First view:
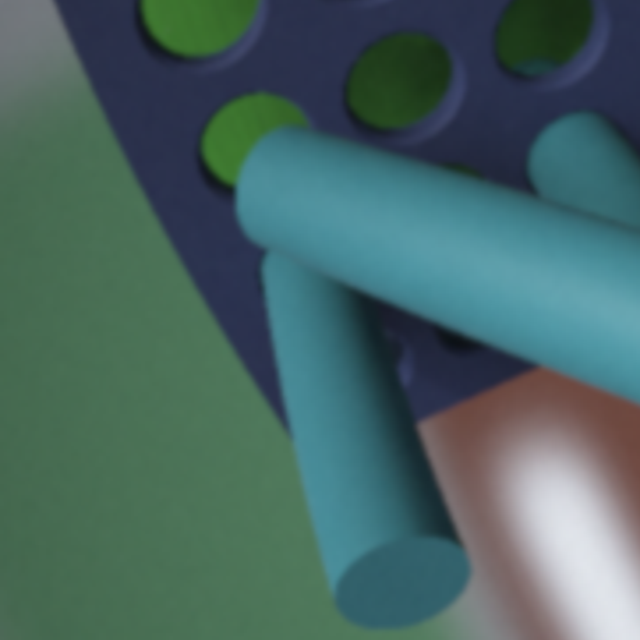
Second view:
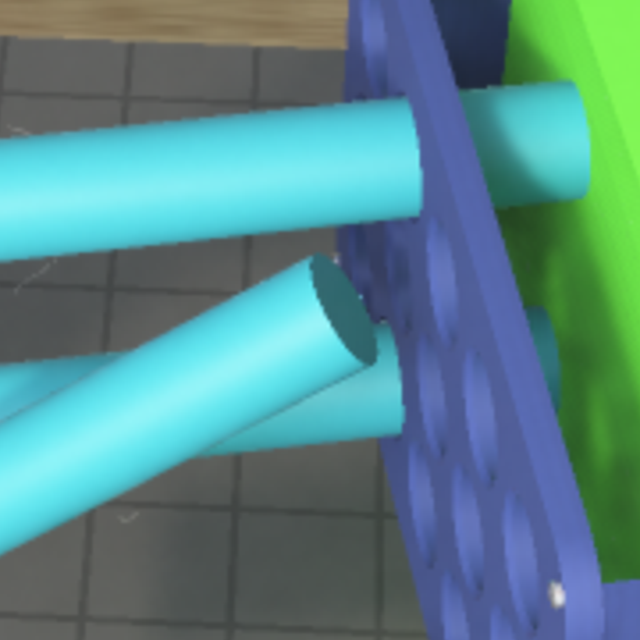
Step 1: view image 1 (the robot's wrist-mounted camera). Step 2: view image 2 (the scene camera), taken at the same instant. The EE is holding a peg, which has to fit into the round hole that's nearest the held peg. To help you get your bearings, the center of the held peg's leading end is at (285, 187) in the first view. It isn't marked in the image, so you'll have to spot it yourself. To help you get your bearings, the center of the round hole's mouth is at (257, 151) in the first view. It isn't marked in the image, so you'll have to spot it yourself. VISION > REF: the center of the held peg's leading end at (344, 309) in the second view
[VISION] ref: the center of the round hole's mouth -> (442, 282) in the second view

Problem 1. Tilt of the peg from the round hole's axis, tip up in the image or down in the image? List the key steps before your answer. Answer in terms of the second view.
Tip at (344, 309)
50 mm back along its center line: (104, 434)
If it were straight, that would be at (53, 341)
The difference has a component of 100.4 px down in the image
At about 5.82 px/mm, that's 100.4 / 5.82 = 17.3 mm
Its back end leans asin(17.3 / 50) = 20° that way, so its tip points up in the image
Answer: Up
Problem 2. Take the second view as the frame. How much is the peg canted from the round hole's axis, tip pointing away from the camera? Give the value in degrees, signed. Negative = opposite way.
-28
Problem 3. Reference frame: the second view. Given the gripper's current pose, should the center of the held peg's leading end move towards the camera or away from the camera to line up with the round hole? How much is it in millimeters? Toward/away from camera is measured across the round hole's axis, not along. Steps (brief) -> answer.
The second view: tip at (344, 309), round hole at (442, 282)
The first view: tip at (285, 187), round hole at (257, 151)
Let g be the gap along the axis, d the offset away from the second view's camera, and s the offset downward in the second view
s ≈ 2.7 mm
In the second view it looks 17.0 mm out along the axis: 0.98 g + 0.18 d = 17.0
In the first view it looks 4.1 mm across the axis (right is positive): 0.9 d + 0.43 s = 4.1
Solving: g = 16.7 mm, d = 3.3 mm
Answer: 3.3 mm towards
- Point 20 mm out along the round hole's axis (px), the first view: (264, 207)
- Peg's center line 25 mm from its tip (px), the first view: (381, 222)
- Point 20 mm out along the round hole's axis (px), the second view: (326, 294)
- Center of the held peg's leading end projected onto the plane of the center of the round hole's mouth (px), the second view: (440, 298)
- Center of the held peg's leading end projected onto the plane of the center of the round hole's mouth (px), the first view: (278, 142)
